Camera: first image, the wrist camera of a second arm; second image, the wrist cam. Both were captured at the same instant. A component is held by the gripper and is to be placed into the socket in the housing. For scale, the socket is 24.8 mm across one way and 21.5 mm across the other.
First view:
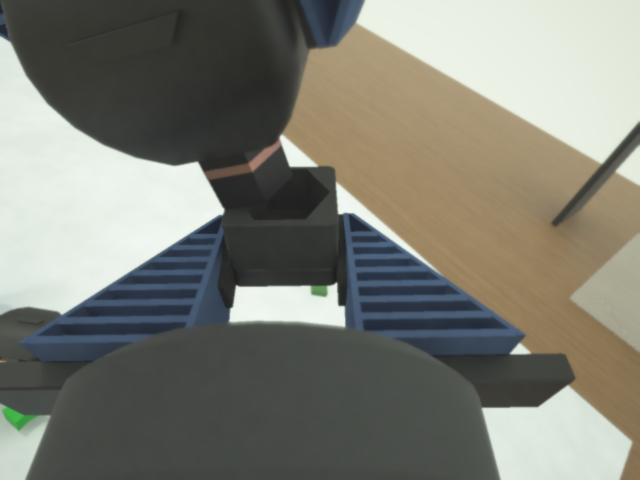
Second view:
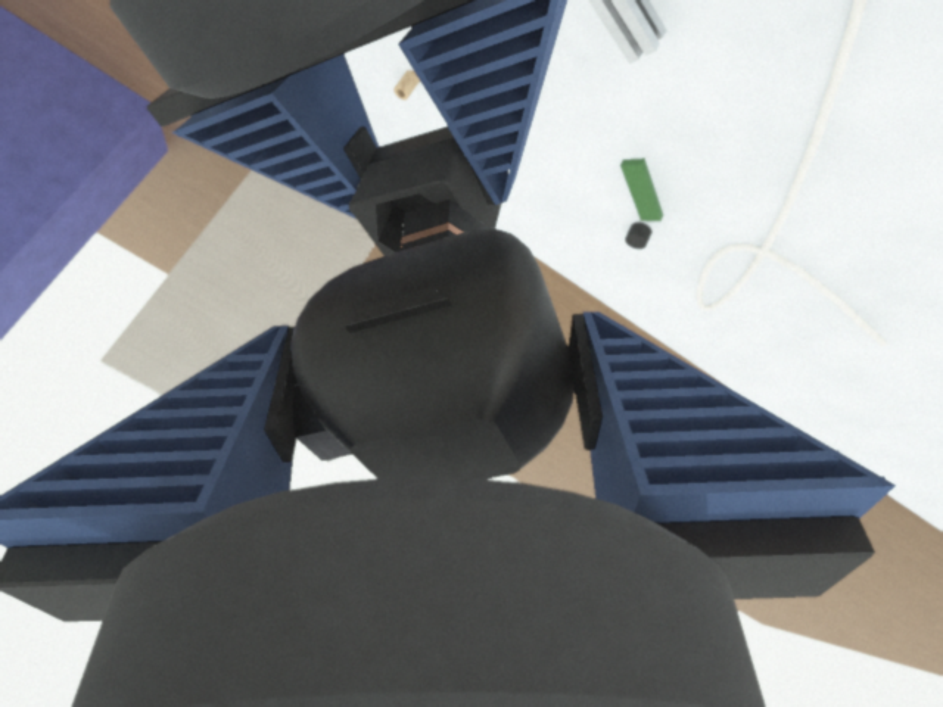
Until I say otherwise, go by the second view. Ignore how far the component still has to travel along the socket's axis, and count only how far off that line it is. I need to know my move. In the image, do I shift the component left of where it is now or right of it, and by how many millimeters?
Left of it, 5.5 mm
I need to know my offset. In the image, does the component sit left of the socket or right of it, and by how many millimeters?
Right of it, 5.5 mm
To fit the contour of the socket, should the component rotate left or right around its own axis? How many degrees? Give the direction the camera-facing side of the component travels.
left, 4.8°
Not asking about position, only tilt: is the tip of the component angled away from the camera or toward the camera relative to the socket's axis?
away
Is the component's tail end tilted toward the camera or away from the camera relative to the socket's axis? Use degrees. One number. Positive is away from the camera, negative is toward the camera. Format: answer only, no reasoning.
-9.1
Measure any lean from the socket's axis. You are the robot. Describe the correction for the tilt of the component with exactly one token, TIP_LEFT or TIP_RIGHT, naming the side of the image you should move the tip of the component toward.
TIP_RIGHT
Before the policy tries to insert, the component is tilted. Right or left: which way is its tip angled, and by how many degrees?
Left, 10.8 degrees
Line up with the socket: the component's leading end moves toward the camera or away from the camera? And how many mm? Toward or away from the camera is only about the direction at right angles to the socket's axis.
away, 4.8 mm
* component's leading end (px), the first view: (253, 184)
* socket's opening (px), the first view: (282, 192)
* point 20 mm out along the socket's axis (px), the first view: (275, 120)
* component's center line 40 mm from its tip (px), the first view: (175, 13)
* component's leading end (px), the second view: (442, 235)
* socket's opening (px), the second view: (418, 232)
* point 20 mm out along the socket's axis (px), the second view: (396, 293)
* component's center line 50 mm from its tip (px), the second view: (438, 409)
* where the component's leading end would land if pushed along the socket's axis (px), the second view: (444, 227)
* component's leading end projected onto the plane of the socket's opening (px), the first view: (254, 192)
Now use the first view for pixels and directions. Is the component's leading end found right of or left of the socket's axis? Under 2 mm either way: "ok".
left
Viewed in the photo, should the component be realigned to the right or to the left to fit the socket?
Right
